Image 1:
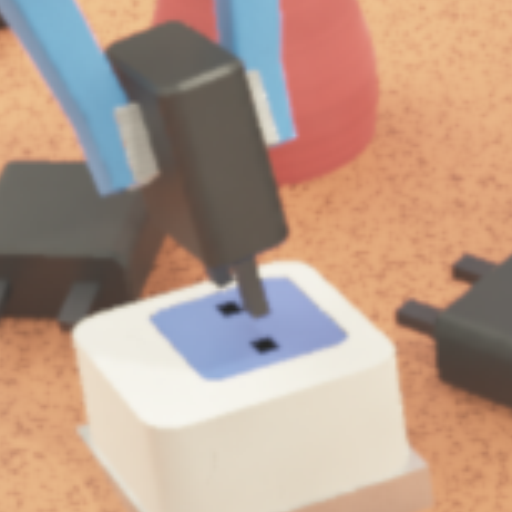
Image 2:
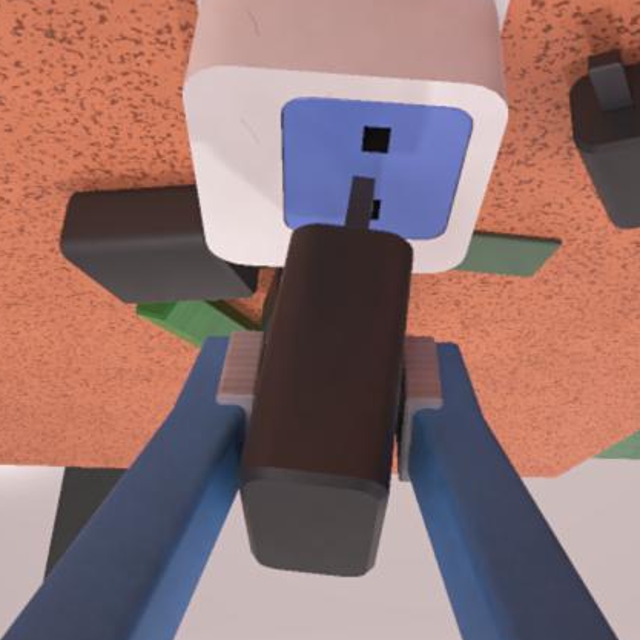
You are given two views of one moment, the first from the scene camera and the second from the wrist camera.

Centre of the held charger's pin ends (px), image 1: [239, 298]
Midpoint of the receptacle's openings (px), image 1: [247, 326]
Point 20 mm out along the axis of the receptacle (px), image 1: [233, 242]
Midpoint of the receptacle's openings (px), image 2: [371, 176]
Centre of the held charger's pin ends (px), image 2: [360, 223]
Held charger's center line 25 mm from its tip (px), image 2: [342, 338]
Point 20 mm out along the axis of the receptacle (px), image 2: [369, 265]
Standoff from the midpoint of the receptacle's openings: 9 mm
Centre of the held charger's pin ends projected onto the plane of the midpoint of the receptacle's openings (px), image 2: [361, 187]
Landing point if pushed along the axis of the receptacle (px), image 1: [245, 334]

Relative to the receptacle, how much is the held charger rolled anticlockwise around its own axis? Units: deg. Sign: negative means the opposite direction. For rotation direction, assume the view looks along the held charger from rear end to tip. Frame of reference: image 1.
1

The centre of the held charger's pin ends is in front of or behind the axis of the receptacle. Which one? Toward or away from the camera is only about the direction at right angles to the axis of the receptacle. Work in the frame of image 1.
In front

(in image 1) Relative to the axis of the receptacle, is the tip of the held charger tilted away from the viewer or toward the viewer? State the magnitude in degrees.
1° toward

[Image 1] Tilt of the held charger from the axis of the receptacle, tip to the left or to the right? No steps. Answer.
Right

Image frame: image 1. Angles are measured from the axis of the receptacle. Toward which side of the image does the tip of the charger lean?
Right

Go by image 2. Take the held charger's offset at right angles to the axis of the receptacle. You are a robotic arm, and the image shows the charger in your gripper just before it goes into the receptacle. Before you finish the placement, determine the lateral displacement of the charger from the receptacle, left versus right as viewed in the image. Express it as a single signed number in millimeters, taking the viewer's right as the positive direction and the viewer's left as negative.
-2 mm

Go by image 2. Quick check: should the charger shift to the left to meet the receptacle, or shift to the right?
It should shift to the right.
